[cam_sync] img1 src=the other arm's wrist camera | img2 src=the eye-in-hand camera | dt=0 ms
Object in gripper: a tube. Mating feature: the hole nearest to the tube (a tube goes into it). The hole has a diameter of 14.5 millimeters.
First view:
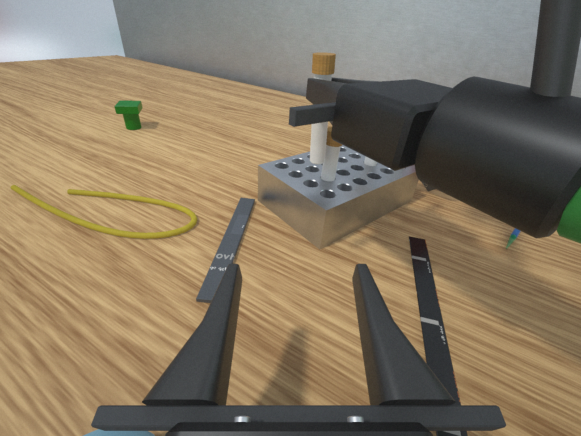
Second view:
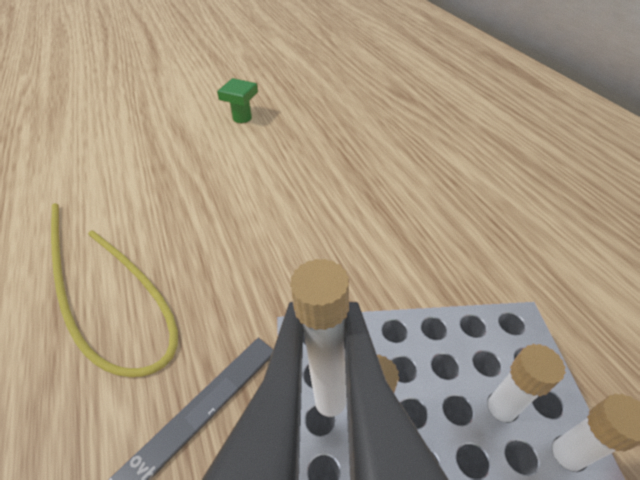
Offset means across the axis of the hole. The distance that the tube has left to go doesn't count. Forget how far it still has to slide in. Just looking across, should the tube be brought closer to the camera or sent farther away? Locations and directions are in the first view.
closer

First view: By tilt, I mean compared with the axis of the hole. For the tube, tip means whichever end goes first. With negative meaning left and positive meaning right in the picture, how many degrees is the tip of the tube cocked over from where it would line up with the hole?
3.6°

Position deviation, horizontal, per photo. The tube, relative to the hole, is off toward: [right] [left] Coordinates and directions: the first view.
Right

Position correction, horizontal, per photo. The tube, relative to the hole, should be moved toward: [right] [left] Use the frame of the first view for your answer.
Left
